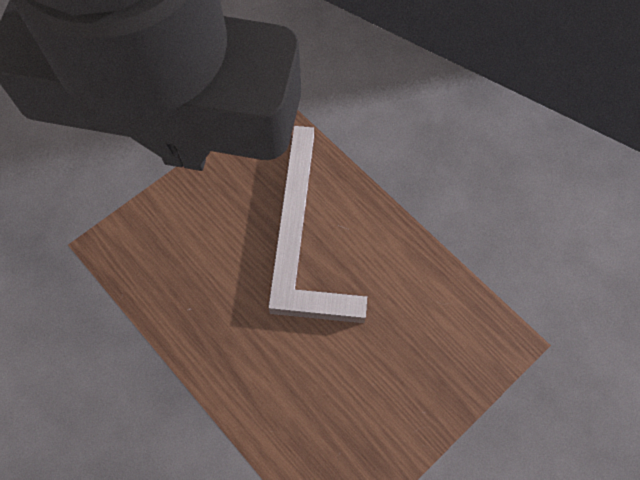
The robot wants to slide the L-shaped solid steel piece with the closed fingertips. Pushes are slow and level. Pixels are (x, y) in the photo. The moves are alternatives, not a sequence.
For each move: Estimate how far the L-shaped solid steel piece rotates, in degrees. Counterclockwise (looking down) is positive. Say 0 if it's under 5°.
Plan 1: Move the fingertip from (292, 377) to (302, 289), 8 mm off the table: 0
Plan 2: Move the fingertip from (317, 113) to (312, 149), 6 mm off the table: 0
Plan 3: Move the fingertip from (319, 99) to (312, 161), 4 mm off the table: 0
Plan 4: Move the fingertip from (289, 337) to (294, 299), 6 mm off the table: 0
